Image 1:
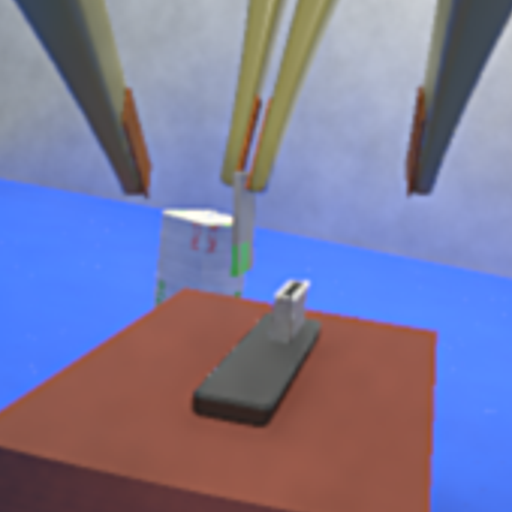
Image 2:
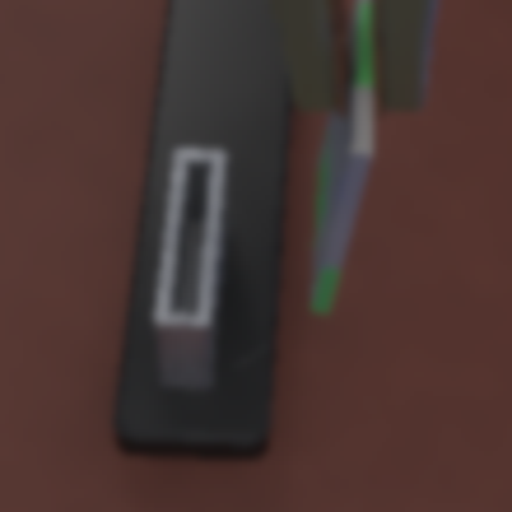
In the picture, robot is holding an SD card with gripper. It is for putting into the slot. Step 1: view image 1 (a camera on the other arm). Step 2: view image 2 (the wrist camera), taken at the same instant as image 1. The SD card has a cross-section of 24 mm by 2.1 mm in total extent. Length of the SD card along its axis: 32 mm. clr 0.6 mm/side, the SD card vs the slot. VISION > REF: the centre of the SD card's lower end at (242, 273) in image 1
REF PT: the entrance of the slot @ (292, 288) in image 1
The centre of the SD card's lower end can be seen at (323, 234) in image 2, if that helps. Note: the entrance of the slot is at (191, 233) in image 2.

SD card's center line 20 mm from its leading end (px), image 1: (244, 210)
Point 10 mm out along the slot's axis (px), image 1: (297, 257)
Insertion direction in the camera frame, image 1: [-0.14, 0.97, 0.20]
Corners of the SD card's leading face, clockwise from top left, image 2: (319, 158), (335, 160), (328, 314), (311, 312)
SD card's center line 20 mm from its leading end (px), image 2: (348, 135)
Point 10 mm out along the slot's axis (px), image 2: (190, 182)
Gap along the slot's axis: 2 mm
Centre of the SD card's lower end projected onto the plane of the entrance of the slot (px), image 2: (323, 244)
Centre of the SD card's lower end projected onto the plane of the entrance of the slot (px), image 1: (241, 279)
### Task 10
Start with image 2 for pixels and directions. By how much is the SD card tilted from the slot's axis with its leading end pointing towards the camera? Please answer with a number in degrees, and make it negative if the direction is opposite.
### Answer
-3
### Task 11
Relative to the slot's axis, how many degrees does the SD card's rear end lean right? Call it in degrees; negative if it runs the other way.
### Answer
6
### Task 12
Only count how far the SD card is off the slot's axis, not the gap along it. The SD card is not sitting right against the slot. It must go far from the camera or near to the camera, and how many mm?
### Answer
Far from the camera, by 1 mm.
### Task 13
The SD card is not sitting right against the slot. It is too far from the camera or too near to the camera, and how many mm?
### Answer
Too near to the camera, by 1 mm.
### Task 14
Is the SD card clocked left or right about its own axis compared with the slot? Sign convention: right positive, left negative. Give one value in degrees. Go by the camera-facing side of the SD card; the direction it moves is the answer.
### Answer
0
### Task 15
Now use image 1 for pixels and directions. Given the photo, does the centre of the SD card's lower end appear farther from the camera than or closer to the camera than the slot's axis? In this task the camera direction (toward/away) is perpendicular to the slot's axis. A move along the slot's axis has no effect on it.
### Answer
Farther
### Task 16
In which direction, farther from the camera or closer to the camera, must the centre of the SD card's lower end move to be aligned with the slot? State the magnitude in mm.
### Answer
3 mm closer
